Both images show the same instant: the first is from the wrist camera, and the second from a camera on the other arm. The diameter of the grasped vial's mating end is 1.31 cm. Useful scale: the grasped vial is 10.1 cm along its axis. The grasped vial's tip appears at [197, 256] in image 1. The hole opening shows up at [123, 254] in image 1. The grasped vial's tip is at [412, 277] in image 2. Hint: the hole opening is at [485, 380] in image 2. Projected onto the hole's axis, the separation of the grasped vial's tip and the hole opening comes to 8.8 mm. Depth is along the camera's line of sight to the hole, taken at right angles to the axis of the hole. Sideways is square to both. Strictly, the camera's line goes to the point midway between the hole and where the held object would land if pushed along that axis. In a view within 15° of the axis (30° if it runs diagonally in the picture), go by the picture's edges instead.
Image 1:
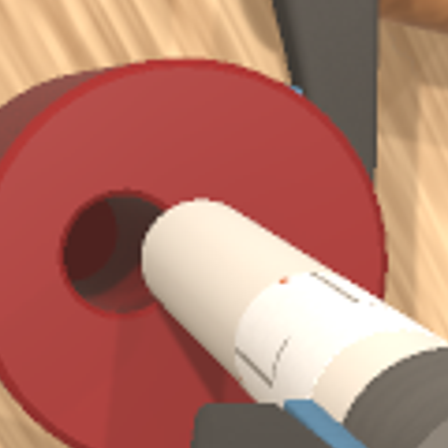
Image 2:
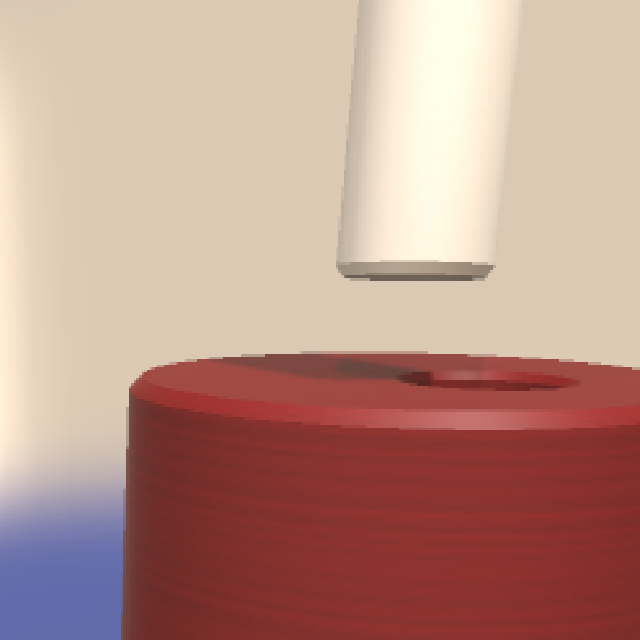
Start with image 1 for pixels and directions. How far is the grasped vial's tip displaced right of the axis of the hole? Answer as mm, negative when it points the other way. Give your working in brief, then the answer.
Tip at [197, 256], hole at [123, 254]
Gap along the axis ≈ 8.8 mm
Pushed straight in, it lands at [182, 251]
Its miss has a component of 58.4 px right
Scale that way ≈ 8.49 px/mm
Offset = 58.4 / 8.49 = 6.9 mm
Answer: +6.9
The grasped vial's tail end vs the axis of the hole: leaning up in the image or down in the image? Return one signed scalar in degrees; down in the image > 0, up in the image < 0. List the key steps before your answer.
Tip at [197, 256]
50 mm back along its center line: [309, 346]
If it were straight, that would be at [319, 296]
The difference has a component of 50.4 px down in the image
At about 11.38 px/mm, that's 50.4 / 11.38 = 4.4 mm
Its tail end leans asin(4.4 / 50) = 5° that way, so its tip points up in the image
Answer: +5
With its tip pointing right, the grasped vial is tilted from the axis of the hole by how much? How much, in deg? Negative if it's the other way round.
+1
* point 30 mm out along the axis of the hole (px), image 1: [174, 275]
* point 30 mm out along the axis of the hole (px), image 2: [525, 10]
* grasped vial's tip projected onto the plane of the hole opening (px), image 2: [403, 379]
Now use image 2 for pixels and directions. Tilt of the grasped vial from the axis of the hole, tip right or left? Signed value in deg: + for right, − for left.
0
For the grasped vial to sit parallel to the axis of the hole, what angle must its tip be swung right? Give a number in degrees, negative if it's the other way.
0
